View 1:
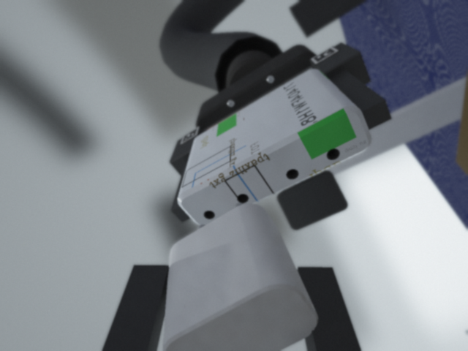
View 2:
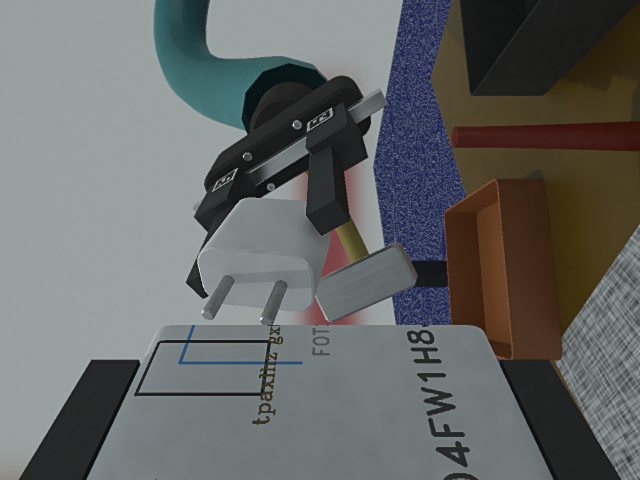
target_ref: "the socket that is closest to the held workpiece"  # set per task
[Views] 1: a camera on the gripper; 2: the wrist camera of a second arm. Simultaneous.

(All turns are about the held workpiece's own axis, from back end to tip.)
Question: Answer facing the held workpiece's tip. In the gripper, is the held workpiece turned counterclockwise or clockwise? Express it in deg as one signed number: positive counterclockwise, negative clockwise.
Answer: -31

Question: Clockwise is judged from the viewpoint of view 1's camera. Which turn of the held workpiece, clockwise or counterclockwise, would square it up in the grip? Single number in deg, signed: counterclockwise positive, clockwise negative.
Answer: -31

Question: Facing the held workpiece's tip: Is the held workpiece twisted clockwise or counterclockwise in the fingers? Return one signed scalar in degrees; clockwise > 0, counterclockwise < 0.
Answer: 31
